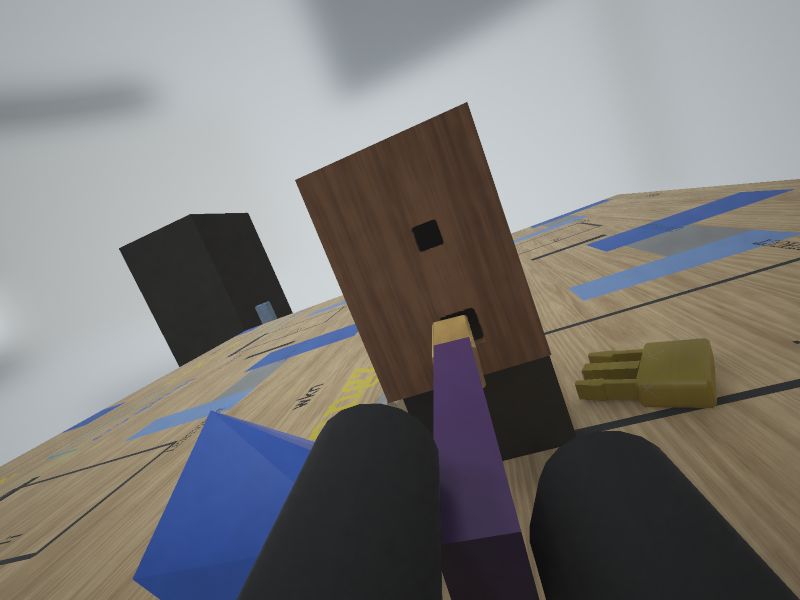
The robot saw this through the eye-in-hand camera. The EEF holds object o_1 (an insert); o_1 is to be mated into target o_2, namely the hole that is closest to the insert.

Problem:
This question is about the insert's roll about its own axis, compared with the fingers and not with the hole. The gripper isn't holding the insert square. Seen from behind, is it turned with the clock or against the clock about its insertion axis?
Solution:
It's turned against the clock.

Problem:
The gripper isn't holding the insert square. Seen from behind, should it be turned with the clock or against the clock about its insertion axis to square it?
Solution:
It should be turned with the clock.

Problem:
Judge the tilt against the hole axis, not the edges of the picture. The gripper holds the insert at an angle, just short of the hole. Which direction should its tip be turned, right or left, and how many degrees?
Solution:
Right, 3 degrees

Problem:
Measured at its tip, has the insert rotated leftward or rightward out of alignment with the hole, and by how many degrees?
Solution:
Leftward, 3°

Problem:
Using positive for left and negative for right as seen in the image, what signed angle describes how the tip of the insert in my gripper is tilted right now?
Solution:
3°

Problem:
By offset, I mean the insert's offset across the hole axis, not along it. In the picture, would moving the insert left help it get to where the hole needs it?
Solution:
No

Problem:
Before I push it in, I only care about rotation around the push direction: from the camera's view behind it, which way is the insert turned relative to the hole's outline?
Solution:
Clockwise

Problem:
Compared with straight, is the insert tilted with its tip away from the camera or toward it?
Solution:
It's tilted with its tip toward the camera.

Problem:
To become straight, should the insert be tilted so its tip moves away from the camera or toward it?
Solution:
It should be tilted so its tip moves away from the camera.
